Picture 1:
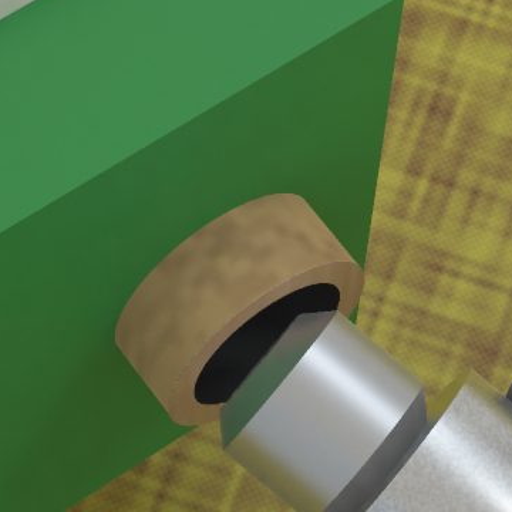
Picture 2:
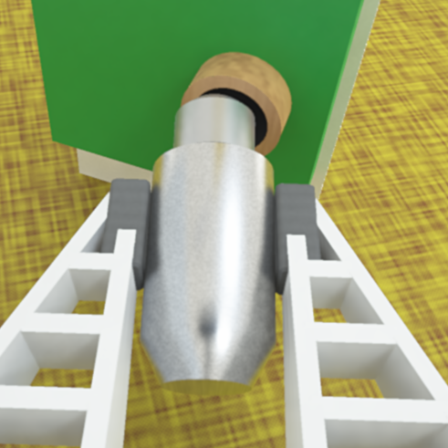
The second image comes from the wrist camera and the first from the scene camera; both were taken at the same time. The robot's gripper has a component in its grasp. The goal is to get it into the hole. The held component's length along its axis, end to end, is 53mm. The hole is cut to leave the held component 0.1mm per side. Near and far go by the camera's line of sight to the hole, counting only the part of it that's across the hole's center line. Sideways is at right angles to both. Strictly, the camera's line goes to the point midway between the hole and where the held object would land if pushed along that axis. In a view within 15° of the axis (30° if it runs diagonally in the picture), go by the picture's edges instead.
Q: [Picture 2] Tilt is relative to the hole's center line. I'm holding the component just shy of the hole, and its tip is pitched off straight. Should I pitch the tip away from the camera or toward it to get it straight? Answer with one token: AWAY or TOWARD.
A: AWAY
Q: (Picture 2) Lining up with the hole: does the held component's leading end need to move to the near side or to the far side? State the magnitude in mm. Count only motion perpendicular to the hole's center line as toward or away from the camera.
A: far side, 2.4 mm
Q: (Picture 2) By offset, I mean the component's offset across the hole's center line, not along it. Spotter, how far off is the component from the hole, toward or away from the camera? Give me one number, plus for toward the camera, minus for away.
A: +2.4 mm
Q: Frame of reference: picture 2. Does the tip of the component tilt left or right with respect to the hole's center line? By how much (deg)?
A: left, 22°
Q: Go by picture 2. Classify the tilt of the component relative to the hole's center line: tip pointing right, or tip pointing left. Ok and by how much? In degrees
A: left, 22°
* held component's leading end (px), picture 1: x=259, y=363
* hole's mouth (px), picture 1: x=267, y=344
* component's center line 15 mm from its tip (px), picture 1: x=396, y=476
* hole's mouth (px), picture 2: x=230, y=120
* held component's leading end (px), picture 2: x=215, y=110
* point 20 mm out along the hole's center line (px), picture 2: x=196, y=188
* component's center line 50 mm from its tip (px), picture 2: x=206, y=371
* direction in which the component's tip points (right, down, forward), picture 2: [0.03, -0.91, 0.42]
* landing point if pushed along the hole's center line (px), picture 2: x=218, y=104
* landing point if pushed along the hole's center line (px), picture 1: x=243, y=343
